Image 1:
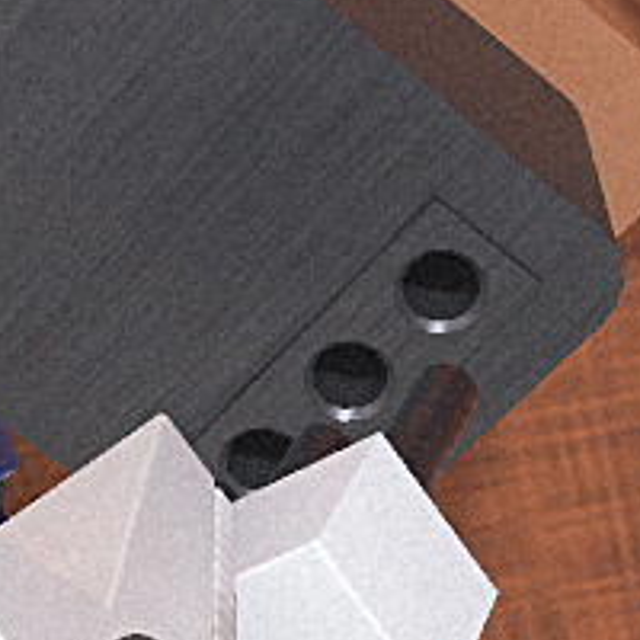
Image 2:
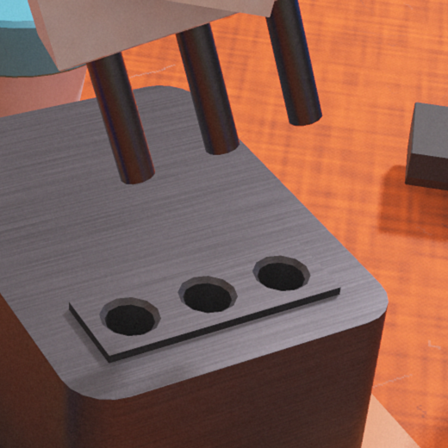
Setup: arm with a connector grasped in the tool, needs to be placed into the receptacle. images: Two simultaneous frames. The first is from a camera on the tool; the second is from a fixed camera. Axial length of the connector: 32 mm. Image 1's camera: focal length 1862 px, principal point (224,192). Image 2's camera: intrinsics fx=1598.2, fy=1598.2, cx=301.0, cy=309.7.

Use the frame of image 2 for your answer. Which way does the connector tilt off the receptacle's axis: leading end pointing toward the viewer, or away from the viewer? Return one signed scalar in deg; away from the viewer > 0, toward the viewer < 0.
-5
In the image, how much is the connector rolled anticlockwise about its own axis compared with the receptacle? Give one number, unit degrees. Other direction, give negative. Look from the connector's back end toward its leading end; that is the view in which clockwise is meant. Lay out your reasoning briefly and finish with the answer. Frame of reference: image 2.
Across its leading end, its midline runs from (122,180) to (320,112)
Matched to the receptacle, that would run from (130,188) to (311,105)
So it's rolled about 12° clockwise
=> -12
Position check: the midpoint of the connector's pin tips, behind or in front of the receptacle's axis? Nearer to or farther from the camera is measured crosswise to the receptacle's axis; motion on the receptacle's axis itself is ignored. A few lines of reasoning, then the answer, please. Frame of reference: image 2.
Image 2: leading end at (222,146), receptacle at (207,294)
Image 1: leading end at (325,449), receptacle at (349,380)
Let g be the gap along the axis, d the offset away from image 2's camera, and s the offset to the right in image 2
s ≈ 0.1 mm
In image 2 it looks 19.9 mm out along the axis: 0.79 g + 0.62 d = 19.9
In image 1 it looks 5.3 mm out along the axis: 0.51 g - 0.82 d - 0.26 s = 5.3
Solving: g = 20.4 mm, d = 6.2 mm
=> behind
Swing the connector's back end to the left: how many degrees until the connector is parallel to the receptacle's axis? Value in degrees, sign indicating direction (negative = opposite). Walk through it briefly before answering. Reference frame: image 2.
Leading end at (222,146)
20 mm back along its center line: (187,8)
If it were straight, that would be at (235,12)
The difference has a component of 47.9 px to the left
At about 7.94 px/mm, that's 47.9 / 7.94 = 6.0 mm
Its back end leans asin(6.0 / 20) = 17° that way, so its leading end points to the right
=> -17
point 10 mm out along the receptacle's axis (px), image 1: (348,442)
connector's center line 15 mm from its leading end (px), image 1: (255,561)
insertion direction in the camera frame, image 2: [-0.11, 0.78, 0.62]
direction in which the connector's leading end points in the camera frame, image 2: [0.19, 0.81, 0.55]
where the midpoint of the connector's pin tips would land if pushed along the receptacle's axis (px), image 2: (211,267)
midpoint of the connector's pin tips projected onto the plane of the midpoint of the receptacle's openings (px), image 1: (330,321)
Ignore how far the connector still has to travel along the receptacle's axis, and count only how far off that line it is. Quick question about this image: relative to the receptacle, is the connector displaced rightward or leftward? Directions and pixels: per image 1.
It's displaced leftward.
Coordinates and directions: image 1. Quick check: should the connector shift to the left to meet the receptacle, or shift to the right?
It should shift to the right.
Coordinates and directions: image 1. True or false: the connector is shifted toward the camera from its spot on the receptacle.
True
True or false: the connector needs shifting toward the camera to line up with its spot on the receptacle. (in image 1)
False
